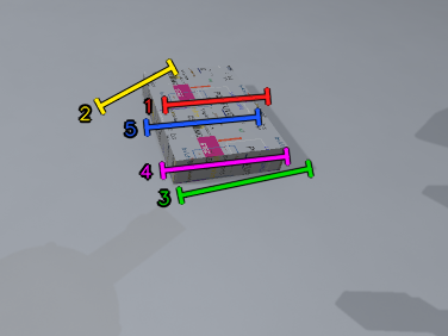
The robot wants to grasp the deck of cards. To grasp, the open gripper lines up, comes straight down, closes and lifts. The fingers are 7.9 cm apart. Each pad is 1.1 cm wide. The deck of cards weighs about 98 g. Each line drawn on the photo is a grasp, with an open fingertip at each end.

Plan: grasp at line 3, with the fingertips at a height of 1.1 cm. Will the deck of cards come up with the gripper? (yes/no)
no
